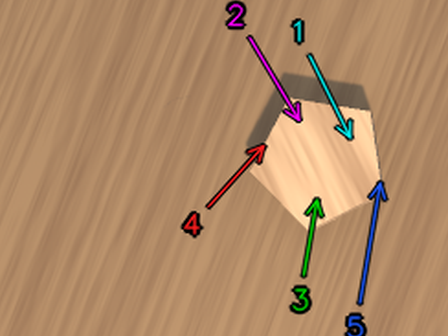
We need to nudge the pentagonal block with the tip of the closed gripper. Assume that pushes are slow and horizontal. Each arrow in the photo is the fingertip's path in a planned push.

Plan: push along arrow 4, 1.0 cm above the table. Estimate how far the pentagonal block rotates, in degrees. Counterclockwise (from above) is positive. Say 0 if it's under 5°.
-22
